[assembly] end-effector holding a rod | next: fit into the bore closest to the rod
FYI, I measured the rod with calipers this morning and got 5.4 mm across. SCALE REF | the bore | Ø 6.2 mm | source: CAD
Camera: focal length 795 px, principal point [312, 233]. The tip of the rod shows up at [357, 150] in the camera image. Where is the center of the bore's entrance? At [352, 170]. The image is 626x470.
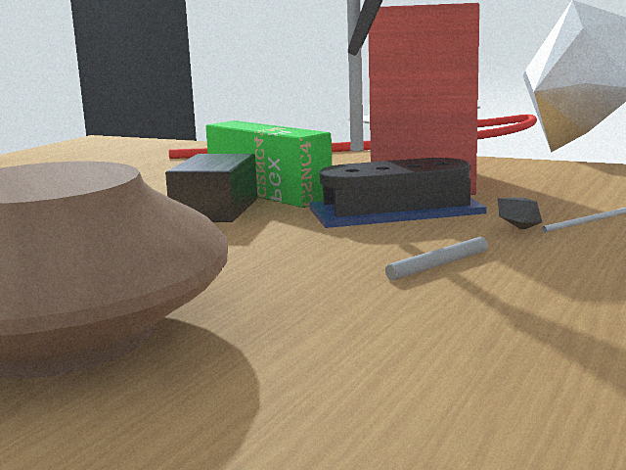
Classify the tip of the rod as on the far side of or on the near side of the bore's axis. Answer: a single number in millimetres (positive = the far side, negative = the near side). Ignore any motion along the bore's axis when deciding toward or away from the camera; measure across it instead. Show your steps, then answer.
Tip at [357, 150], bore at [352, 170]
Gap along the axis ≈ 8.6 mm
Pushed straight in, it lands at [357, 170]
Its miss has a component of 0.2 px to the near side
Scale that way ≈ 0.47 px/mm
Offset = 0.2 / 0.47 = 0.4 mm
=> -0.4
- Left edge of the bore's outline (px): [345, 170]
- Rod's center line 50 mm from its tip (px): [354, 27]
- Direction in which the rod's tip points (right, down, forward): [0.04, 0.96, 0.27]
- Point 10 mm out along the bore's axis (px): [352, 147]
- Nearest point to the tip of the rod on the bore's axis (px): [352, 150]
